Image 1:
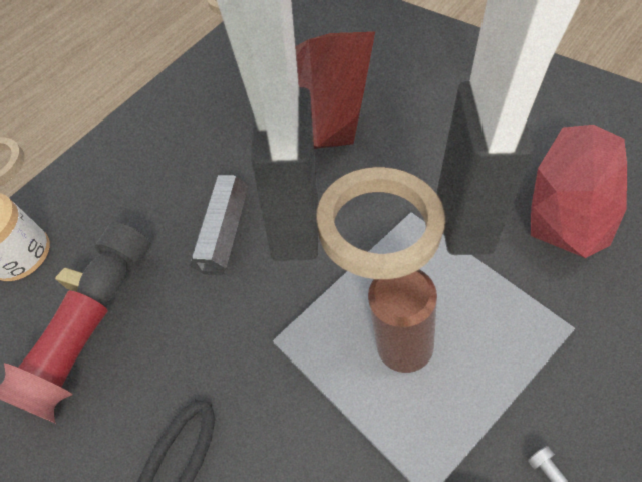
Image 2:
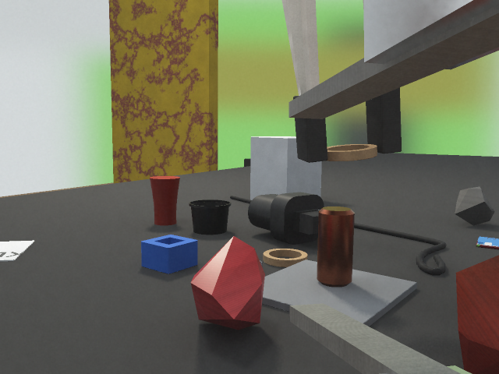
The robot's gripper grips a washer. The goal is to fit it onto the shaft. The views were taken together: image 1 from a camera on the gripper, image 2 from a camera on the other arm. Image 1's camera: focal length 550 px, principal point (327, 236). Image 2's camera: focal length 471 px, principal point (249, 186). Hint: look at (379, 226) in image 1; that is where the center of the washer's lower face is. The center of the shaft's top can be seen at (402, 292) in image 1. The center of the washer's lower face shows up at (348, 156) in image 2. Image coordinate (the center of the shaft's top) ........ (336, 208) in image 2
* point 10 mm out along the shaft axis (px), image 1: (401, 275)
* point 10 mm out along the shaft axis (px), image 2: (337, 190)
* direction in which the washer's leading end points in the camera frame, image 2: [0.09, 0.98, 0.19]
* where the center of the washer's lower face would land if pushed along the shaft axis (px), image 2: (346, 209)
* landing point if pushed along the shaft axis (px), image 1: (385, 282)
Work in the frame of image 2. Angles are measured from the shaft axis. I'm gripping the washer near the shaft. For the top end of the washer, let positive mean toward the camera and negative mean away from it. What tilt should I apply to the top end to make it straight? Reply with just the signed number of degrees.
-5
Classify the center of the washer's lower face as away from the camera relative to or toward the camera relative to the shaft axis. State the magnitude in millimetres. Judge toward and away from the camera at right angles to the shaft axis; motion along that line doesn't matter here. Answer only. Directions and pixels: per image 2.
toward, 1.7 mm
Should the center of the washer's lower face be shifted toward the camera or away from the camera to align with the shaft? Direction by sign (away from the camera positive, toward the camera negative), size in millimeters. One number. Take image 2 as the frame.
1.7
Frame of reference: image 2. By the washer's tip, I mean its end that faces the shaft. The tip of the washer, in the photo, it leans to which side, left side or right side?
right
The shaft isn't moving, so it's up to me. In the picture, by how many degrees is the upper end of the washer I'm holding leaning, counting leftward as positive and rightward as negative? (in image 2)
5°
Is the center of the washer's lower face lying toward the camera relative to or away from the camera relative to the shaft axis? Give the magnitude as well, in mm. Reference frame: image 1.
away, 3.5 mm
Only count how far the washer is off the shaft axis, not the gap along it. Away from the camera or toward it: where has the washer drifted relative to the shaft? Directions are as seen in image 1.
Away from it
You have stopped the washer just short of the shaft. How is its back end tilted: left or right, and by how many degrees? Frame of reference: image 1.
Right, 6°
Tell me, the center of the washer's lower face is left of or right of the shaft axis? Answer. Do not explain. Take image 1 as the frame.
left
